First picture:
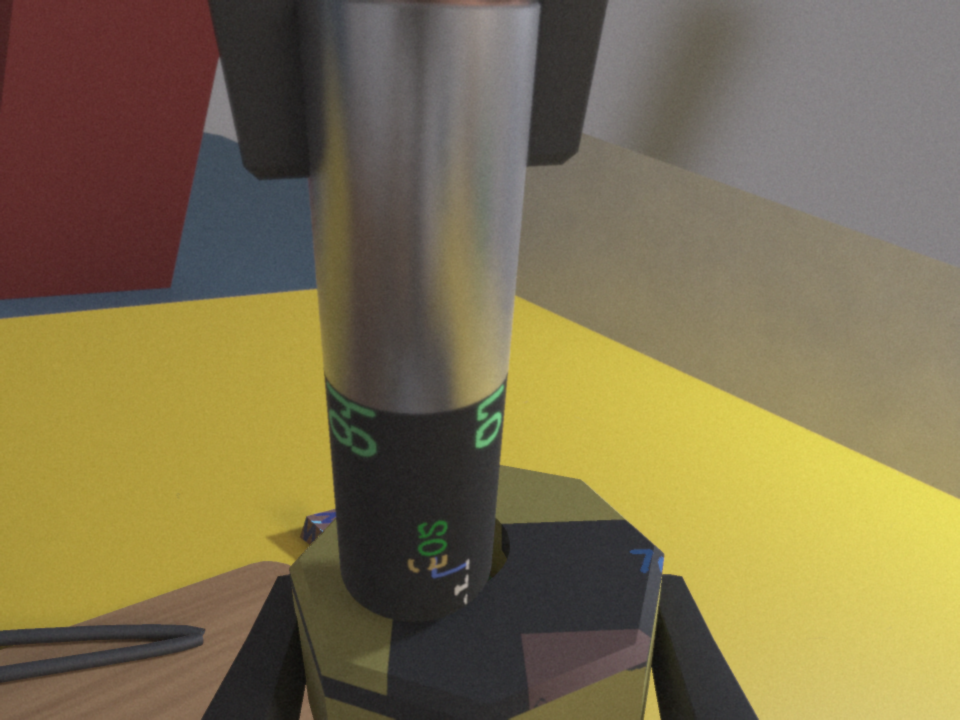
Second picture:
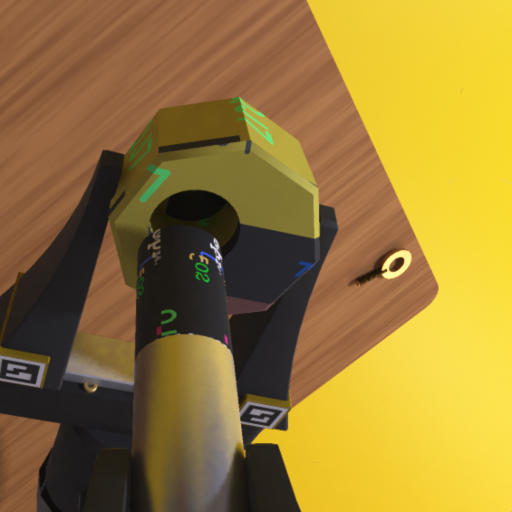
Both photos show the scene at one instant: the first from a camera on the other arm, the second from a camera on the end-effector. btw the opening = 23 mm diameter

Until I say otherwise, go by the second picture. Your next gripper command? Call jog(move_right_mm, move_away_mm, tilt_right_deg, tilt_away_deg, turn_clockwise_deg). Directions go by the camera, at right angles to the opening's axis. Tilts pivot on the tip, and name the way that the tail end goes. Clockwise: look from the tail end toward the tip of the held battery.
jog(4.0, -5.6, 0, -10, 0)

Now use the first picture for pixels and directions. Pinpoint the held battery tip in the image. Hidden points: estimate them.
[416, 559]

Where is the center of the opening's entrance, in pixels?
[434, 544]

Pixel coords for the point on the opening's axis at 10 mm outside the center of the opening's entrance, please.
[431, 487]

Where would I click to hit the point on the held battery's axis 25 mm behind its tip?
[417, 415]

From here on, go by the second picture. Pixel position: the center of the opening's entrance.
[194, 229]

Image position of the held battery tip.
[179, 255]

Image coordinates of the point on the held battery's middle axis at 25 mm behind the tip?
[182, 334]

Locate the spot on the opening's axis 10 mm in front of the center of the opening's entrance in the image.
[195, 253]

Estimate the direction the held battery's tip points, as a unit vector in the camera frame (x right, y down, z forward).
[-0.03, -0.69, 0.72]

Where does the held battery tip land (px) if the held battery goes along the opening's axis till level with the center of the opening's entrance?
[179, 249]

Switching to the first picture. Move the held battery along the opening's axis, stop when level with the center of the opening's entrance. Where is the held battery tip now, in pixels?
[417, 574]
